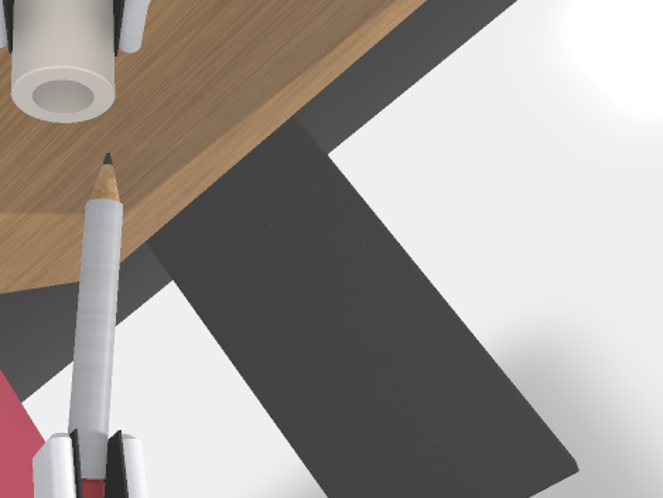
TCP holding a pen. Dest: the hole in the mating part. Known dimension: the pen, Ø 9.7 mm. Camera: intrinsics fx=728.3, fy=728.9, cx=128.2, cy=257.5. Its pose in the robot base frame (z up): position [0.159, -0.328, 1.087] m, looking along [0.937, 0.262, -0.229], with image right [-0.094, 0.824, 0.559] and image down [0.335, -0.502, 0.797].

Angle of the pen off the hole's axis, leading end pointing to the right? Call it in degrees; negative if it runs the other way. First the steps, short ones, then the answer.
Leading end at (108, 153)
50 mm back along its center line: (94, 340)
If it were straight, that would be at (111, 337)
The difference has a component of 16.6 px to the left
At about 4.09 px/mm, that's 16.6 / 4.09 = 4.1 mm
Its rear end leans asin(4.1 / 50) = 5° that way, so its leading end points to the right
Answer: 5

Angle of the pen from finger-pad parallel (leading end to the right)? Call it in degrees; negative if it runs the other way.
3

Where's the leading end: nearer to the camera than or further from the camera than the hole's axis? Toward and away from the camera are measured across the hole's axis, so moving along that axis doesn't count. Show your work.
Leading end at (108, 153), hole at (63, 97)
Gap along the axis ≈ 2.9 mm
Pushed straight in, it lands at (108, 143)
Its miss has a component of 45.9 px further from the camera
Scale that way ≈ 2.03 px/mm
Offset = 45.9 / 2.03 = 22.6 mm
Answer: further

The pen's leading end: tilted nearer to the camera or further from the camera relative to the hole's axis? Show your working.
If it were straight, the pen would be seen about 62° from end-on
It's seen about 67° from end-on
Its rear end leans 67 - 62 = 5° further from the camera, so its leading end points nearer to the camera
Answer: nearer

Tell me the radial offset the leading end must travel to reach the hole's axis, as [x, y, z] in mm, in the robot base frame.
[-22.1, -10.2, -6.5]

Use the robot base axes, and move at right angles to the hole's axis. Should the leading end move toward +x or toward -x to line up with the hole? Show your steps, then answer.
Move to the right ≈ -11.1 mm, along [-0.04, 0.84, 0.54]
Move further from the camera ≈ -22.6 mm, along [1.00, 0.04, 0.02]
x: -11.1 × -0.04 + -22.6 × 1.0 = -22.2 mm
Answer: -x

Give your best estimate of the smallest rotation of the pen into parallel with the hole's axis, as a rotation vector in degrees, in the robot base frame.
[-4, -4, -3]
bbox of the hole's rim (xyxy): [32, 79, 94, 113]
